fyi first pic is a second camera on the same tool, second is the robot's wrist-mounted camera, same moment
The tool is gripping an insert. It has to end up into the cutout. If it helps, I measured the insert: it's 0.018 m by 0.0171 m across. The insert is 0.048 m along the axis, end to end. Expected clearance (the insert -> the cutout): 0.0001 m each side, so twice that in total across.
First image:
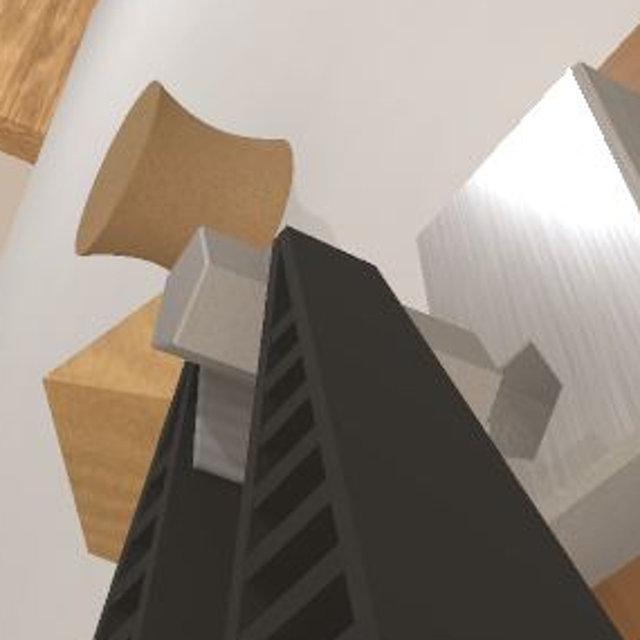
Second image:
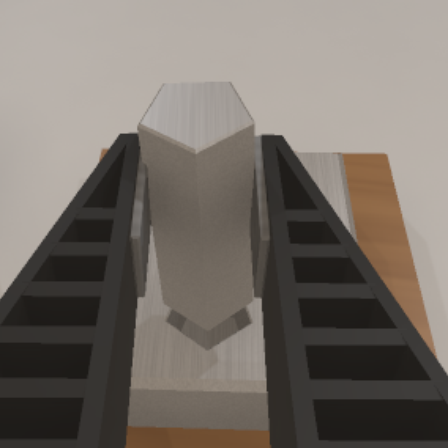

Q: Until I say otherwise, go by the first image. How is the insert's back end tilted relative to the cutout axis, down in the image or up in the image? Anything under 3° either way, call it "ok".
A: ok
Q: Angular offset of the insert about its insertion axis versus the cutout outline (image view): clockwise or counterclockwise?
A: counterclockwise
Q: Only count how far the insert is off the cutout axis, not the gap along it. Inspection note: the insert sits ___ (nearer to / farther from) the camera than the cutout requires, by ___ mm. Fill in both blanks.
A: Nearer to, 2 mm
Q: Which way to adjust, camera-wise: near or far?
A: Far.
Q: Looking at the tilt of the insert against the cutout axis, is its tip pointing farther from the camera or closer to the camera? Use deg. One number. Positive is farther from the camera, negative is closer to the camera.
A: -1
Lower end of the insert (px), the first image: (466, 396)
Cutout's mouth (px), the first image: (518, 402)
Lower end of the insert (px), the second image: (208, 291)
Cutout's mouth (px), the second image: (209, 309)
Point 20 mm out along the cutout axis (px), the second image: (208, 252)
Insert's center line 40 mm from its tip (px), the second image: (198, 148)
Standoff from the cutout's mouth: 11 mm
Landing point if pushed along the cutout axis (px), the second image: (208, 320)
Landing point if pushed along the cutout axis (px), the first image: (522, 418)
